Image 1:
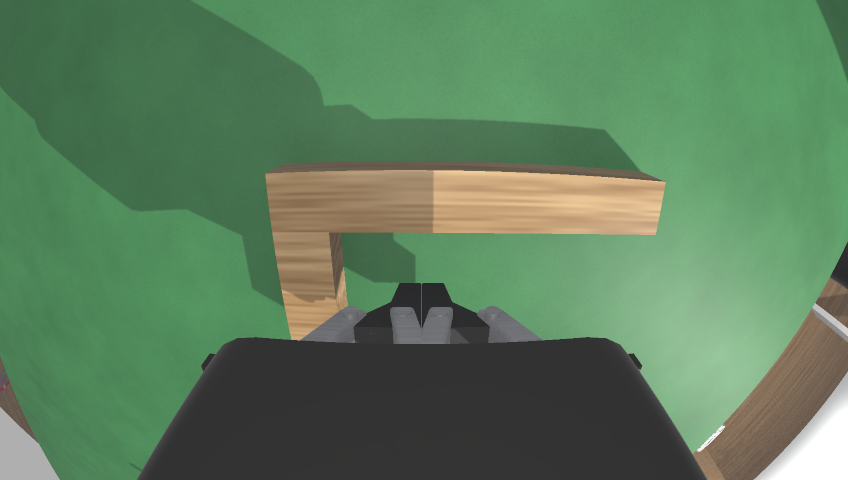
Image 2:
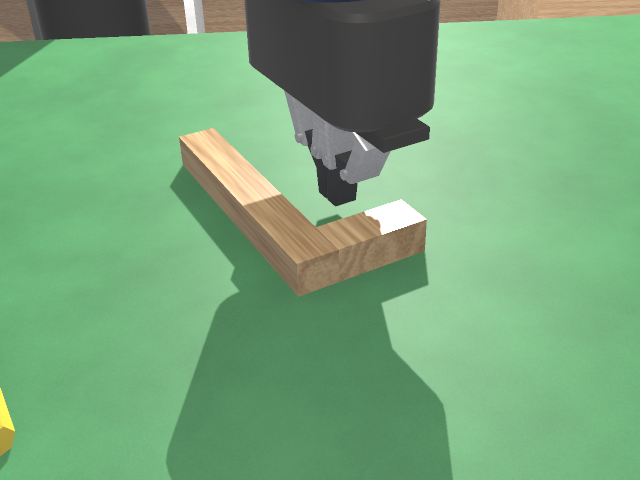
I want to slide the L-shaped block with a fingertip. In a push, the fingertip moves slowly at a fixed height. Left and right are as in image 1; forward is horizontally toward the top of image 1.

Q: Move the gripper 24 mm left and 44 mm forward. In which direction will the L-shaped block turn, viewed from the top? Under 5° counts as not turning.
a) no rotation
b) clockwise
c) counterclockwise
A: b

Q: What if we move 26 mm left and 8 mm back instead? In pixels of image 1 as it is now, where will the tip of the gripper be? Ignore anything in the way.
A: [348, 314]

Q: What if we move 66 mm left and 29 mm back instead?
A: [260, 354]

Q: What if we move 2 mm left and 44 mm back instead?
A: [416, 388]
